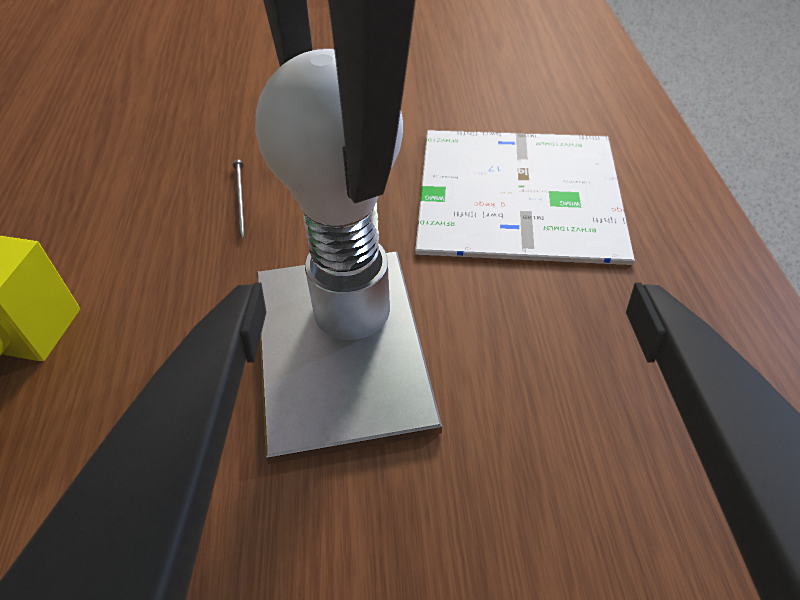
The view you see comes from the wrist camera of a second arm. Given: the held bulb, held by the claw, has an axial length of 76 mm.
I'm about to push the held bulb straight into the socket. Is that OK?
Yes. It's lined up and straight, so push it straight in.
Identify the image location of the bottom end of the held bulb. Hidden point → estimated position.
x=345, y=252
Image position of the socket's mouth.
x=346, y=261
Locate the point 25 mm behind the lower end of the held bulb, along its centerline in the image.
x=338, y=200
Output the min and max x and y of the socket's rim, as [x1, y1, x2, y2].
[309, 236, 382, 288]
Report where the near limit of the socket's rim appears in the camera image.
x=349, y=288
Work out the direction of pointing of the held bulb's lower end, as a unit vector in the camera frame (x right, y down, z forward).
[0.02, 0.65, 0.76]
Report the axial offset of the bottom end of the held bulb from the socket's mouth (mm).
4.8
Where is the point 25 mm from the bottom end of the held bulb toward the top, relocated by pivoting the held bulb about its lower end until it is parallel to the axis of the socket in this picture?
x=338, y=200
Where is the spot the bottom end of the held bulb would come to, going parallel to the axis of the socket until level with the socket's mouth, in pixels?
x=346, y=261
